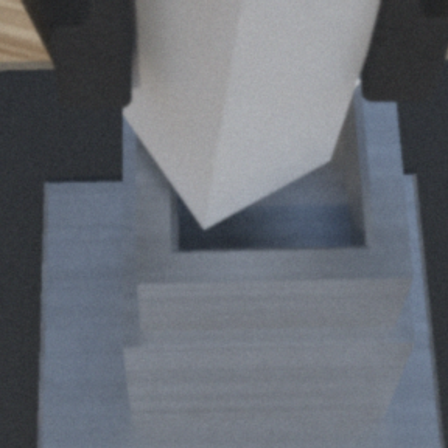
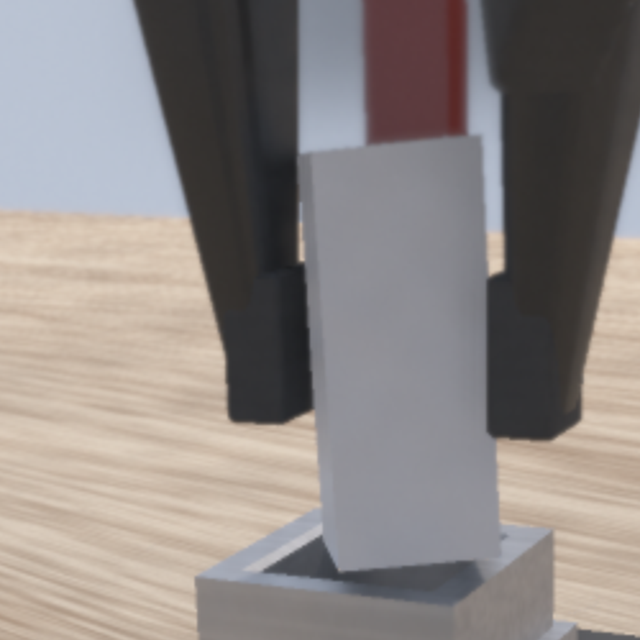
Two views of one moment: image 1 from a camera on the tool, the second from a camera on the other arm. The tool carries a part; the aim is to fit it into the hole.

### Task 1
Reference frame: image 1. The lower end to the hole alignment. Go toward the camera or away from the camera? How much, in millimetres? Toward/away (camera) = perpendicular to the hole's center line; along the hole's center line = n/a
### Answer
toward, 1.9 mm

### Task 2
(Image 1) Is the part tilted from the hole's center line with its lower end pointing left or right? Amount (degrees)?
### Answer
left, 4°

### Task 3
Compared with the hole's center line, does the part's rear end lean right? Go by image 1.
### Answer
yes

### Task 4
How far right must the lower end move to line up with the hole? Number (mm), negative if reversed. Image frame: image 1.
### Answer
4.7

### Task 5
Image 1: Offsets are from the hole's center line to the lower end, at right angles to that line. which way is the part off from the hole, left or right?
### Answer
left

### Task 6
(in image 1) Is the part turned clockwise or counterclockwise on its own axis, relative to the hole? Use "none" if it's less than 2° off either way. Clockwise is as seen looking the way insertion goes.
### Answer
counterclockwise

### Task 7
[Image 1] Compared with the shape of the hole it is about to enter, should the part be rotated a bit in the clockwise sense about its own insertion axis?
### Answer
Yes

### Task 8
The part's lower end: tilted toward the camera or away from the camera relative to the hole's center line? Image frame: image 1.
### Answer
away

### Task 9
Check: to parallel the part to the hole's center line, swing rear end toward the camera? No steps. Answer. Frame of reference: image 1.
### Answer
no

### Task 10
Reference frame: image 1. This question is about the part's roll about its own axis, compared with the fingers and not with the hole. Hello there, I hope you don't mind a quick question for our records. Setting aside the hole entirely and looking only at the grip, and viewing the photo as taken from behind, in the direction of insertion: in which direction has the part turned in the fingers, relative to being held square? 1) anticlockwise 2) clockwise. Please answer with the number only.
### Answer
1

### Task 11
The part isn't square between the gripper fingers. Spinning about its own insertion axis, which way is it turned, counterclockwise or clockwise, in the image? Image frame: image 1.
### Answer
counterclockwise
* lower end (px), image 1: (226, 137)
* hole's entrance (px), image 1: (268, 163)
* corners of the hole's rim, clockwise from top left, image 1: (175, 89), (354, 85), (367, 241), (178, 246)
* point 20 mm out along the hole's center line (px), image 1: (282, 36)
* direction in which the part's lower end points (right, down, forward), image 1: [-0.04, 0.30, 0.95]
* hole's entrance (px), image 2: (377, 552)
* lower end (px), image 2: (408, 548)
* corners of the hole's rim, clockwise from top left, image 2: (251, 569), (333, 520), (500, 535), (428, 588)
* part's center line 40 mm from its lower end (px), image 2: (385, 147)
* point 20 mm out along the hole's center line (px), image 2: (373, 363)
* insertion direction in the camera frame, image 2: [0.07, 0.95, 0.31]
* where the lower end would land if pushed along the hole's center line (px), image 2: (408, 562)
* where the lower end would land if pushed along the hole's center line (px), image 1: (225, 146)
